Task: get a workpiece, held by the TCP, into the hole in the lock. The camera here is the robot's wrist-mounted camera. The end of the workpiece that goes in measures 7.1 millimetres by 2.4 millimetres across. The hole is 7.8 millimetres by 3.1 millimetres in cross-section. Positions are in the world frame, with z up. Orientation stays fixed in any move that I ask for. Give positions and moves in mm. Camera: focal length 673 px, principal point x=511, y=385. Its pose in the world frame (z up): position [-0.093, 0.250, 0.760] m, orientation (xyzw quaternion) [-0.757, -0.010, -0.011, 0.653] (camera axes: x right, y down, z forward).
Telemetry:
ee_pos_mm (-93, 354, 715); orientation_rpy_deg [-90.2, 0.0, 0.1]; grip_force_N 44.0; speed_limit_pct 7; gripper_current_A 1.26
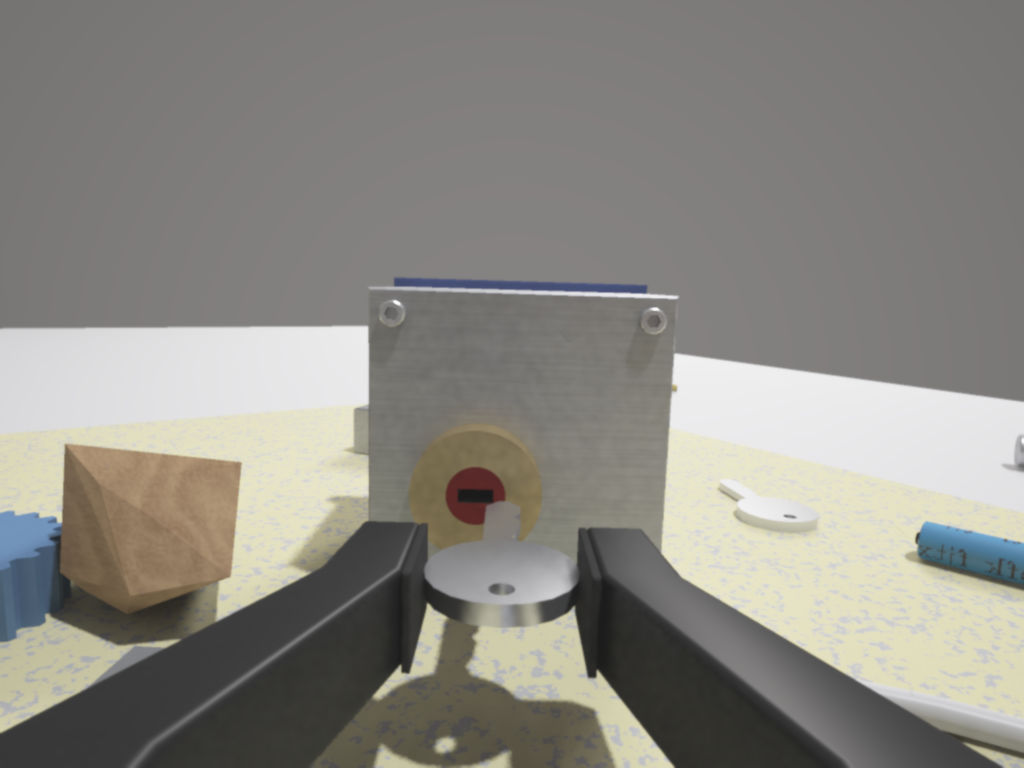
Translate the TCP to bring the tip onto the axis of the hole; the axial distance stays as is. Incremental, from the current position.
(-6, 0, 0)
